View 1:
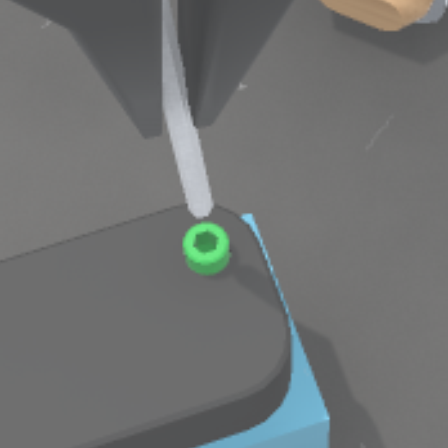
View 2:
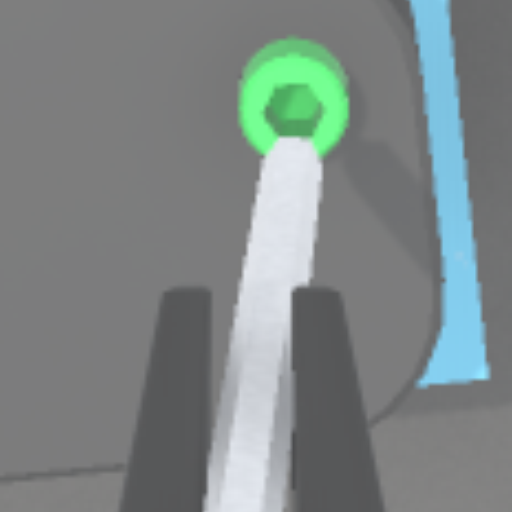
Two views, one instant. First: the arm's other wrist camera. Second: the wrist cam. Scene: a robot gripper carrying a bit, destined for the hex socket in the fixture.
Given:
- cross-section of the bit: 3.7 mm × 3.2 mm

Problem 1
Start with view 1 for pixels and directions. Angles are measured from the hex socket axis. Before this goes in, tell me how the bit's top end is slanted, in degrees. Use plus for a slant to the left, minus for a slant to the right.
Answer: +3°

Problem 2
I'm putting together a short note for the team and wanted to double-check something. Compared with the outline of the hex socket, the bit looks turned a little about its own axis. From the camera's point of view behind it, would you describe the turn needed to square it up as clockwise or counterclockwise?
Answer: Counterclockwise
